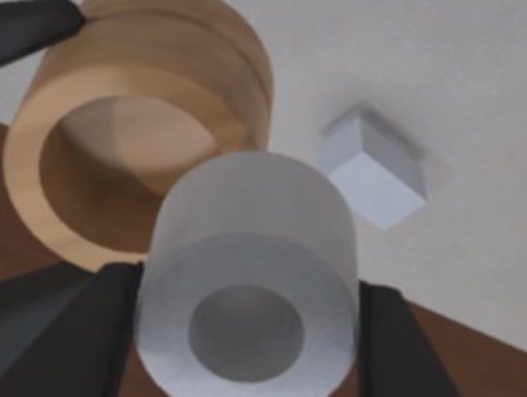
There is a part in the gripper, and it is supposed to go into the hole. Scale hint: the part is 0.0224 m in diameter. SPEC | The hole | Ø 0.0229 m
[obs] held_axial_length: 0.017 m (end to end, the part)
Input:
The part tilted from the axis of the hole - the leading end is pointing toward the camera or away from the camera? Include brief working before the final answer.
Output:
If it were straight, the part would be seen about 38° from end-on
It's seen about 33° from end-on
Its back end leans 38 - 33 = 5° toward the camera, so its leading end points away from the camera
Answer: away
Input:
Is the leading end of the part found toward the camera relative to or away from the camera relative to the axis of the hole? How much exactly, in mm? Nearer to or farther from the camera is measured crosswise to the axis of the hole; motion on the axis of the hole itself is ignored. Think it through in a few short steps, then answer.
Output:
Leading end at (255,240), hole at (132,177)
Gap along the axis ≈ 11.7 mm
Pushed straight in, it lands at (262,179)
Its miss has a component of 21.7 px toward the camera
Scale that way ≈ 6.92 px/mm
Offset = 21.7 / 6.92 = 3.1 mm
Answer: toward, 3.1 mm
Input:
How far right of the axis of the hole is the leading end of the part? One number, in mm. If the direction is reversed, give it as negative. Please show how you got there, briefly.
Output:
Leading end at (255,240), hole at (132,177)
Gap along the axis ≈ 11.7 mm
Pushed straight in, it lands at (262,179)
Its miss has a component of 128.1 px right
Scale that way ≈ 8.32 px/mm
Offset = 128.1 / 8.32 = 15.4 mm
Answer: 15.4
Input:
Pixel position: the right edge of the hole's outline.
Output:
(225,194)
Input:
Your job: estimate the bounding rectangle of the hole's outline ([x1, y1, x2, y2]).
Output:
[38, 95, 226, 253]
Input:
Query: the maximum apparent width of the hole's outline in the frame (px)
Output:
190 px
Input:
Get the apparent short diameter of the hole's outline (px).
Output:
156 px
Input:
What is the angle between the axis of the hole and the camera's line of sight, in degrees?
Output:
36°
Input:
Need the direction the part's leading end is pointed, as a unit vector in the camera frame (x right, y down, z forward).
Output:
[0.02, -0.34, 0.94]
